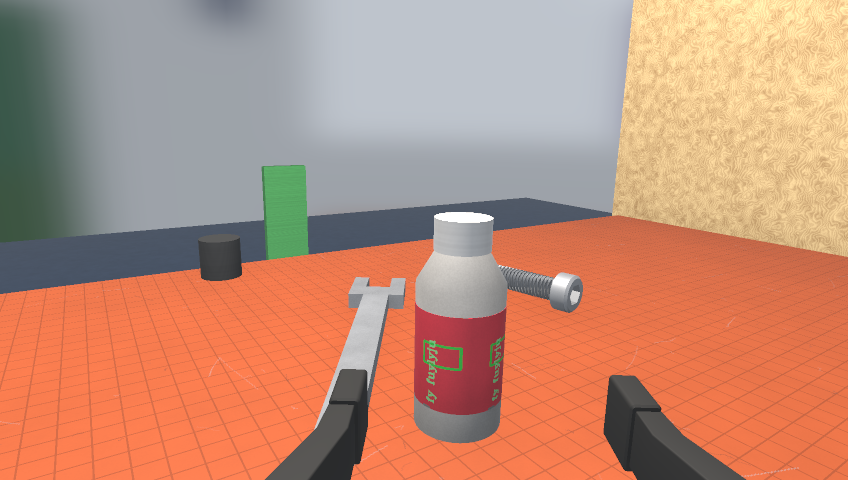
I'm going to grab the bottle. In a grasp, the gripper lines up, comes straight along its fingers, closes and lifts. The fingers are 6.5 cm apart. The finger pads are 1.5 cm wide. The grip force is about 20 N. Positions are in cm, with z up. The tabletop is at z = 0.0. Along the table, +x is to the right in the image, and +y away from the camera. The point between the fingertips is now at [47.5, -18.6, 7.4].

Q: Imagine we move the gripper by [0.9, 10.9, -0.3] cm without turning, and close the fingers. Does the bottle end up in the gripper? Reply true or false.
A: true

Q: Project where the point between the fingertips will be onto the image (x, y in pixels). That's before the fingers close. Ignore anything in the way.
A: [477, 287]

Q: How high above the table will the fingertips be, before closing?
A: 7.2 cm
